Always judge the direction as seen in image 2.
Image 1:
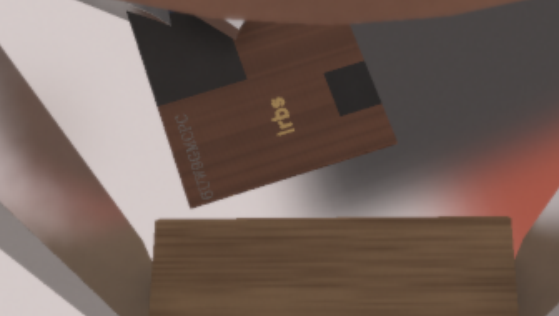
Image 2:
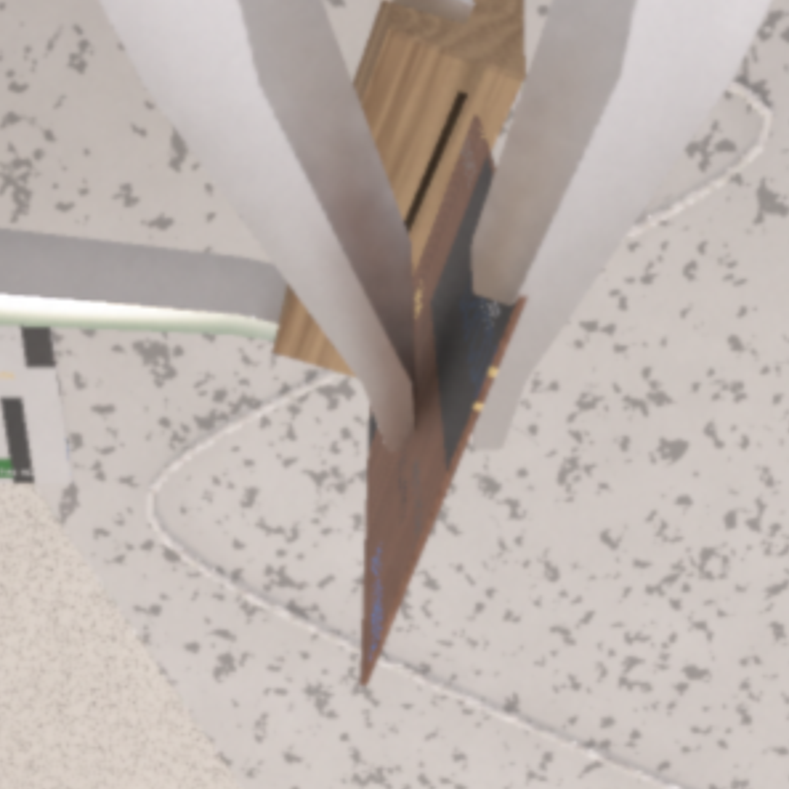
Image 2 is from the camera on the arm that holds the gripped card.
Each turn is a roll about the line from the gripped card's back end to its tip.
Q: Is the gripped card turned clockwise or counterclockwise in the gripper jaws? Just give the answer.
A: Clockwise
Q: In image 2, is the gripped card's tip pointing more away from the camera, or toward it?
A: Away
